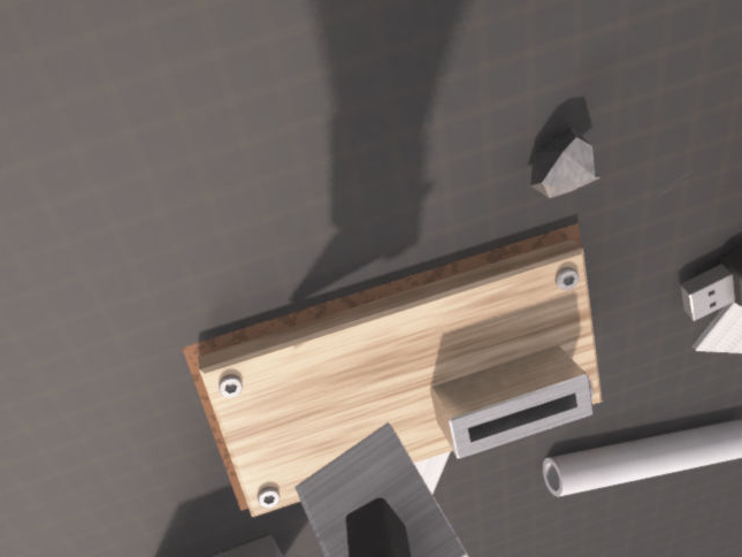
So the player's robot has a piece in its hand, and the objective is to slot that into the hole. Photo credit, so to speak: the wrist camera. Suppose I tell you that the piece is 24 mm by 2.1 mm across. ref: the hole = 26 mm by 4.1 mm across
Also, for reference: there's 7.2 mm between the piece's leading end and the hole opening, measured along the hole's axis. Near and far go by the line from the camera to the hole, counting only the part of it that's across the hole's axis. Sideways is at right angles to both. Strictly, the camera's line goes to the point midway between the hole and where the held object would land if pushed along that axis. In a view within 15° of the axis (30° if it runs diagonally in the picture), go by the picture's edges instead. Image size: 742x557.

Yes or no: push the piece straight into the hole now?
No. Swing the piece's back end 3 degrees left and 19 degrees towards the camera, pivoting on its leading end. Turn it 20 degrees clockwise, as seen from its back end. Move the piece 38.2 mm right and 20.6 mm away from the camera. Then slide it straight in.
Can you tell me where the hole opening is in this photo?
(523,417)
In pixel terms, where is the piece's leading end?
(342,455)
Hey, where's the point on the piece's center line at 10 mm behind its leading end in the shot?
(362,494)
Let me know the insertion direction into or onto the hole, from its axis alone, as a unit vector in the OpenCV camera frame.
[-0.17, -0.36, 0.92]
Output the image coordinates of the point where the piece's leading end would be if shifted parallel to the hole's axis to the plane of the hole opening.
(335,435)
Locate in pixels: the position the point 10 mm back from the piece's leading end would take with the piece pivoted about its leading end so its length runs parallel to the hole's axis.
(354,486)
